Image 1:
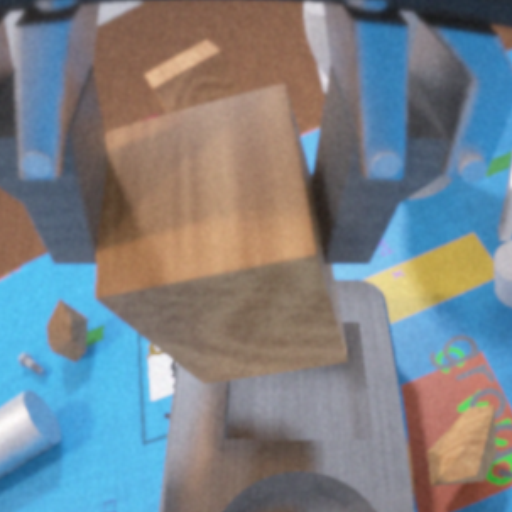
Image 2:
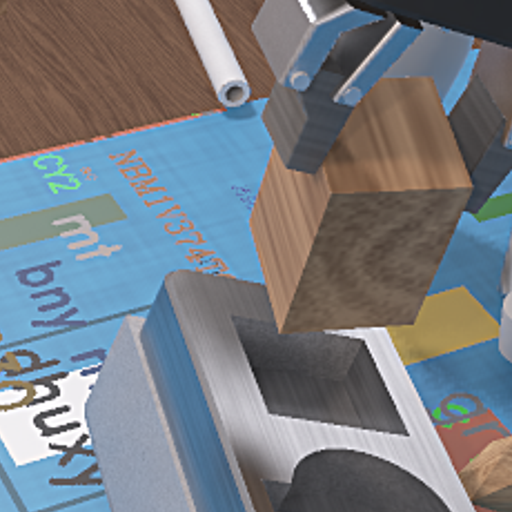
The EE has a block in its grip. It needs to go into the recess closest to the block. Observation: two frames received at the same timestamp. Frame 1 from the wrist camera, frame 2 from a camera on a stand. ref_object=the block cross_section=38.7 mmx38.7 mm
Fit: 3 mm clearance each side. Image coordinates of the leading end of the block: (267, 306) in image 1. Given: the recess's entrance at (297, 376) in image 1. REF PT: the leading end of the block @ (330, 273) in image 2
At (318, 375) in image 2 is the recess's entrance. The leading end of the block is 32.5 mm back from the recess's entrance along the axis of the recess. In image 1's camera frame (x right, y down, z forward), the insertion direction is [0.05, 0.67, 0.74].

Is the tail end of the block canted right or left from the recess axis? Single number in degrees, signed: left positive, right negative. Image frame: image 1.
12.6

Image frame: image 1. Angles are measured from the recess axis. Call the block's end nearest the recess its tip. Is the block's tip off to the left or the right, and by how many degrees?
The right, 12.6°

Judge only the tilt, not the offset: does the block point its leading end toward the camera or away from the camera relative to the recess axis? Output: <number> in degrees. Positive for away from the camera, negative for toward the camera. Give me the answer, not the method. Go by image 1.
18.4

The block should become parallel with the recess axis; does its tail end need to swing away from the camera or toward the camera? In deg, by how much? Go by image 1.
away, 18.4°

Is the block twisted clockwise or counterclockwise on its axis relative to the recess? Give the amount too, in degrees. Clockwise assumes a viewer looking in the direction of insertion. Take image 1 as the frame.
counterclockwise, 3.6°

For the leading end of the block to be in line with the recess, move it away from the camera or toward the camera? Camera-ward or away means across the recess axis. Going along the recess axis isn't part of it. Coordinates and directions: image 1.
toward
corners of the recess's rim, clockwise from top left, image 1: (230, 320), (359, 322), (373, 439), (224, 438)
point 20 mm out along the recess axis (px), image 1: (302, 339)
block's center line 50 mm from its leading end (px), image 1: (210, 208)
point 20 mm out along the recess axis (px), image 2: (347, 319)
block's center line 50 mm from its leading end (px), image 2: (374, 155)
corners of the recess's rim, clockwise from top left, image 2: (229, 314), (364, 339), (410, 436), (268, 414)
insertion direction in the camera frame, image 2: [-0.42, 0.83, 0.36]
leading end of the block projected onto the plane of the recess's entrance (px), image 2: (284, 364)
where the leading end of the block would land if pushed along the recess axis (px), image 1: (264, 370)
